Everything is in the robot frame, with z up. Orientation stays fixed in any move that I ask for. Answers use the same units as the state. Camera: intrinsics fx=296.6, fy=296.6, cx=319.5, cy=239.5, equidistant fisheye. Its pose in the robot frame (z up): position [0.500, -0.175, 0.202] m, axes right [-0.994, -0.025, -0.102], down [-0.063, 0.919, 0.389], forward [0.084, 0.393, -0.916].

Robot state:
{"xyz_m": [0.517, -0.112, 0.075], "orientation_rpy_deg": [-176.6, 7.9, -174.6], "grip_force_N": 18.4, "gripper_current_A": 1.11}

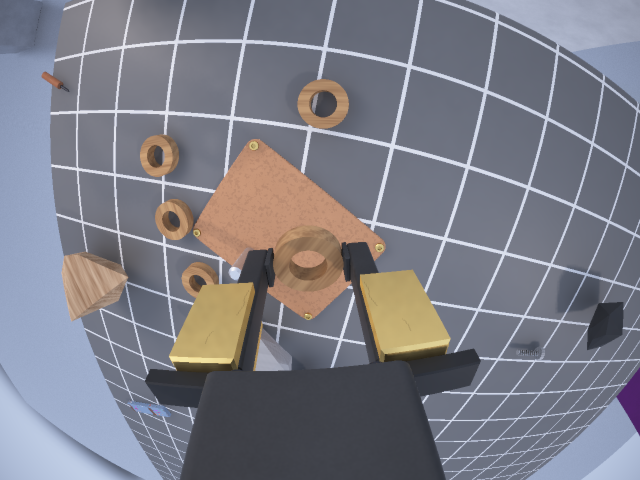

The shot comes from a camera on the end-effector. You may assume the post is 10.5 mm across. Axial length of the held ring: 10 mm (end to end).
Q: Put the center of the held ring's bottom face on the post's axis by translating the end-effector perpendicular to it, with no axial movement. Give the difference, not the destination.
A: [0.055, 0.037, 0.000]
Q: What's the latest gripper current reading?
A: 1.11 A
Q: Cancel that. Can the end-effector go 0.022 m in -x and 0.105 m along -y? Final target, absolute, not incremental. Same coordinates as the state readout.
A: [0.495, -0.217, 0.075]
